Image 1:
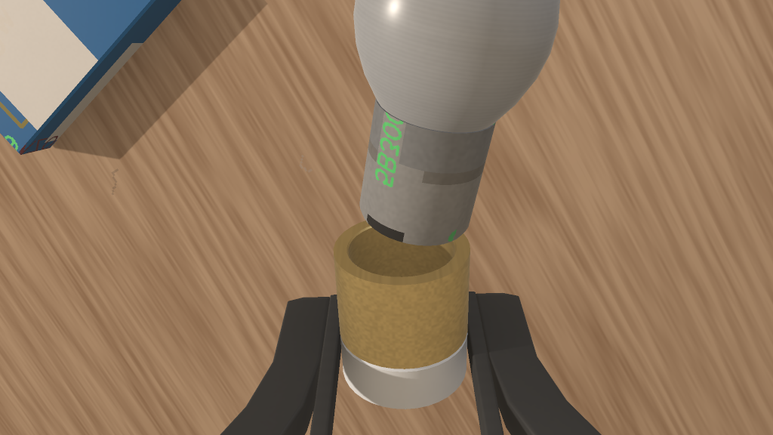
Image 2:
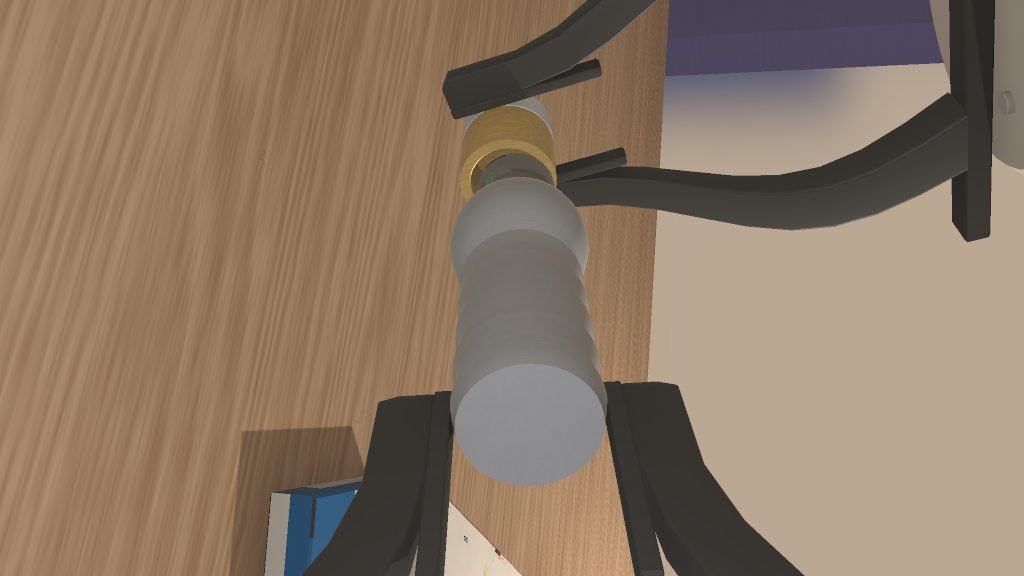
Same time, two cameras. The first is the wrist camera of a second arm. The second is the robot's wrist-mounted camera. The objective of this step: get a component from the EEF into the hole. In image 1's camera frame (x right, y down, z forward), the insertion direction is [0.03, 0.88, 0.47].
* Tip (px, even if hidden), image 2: (515, 189)
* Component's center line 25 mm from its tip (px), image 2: (518, 238)
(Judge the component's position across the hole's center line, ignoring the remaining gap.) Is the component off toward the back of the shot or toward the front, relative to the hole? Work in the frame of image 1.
Toward the front
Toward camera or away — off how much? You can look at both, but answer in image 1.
2.3 mm toward the camera.
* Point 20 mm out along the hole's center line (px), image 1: (398, 123)
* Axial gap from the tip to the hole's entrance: 6.7 mm
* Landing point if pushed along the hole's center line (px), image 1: (414, 253)
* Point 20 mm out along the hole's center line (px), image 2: (508, 235)
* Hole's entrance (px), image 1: (401, 246)
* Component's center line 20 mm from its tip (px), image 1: (440, 86)
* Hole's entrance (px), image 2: (508, 182)
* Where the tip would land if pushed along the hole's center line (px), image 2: (515, 172)
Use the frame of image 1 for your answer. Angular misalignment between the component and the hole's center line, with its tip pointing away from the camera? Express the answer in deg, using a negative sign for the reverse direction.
4
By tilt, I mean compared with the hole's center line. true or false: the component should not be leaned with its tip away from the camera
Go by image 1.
true
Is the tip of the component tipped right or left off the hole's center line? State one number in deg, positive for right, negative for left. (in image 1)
-11
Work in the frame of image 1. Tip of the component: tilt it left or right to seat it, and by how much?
Right by 11°
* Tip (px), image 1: (413, 214)
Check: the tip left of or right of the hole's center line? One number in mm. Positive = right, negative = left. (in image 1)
1.9
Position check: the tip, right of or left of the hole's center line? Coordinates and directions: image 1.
Right
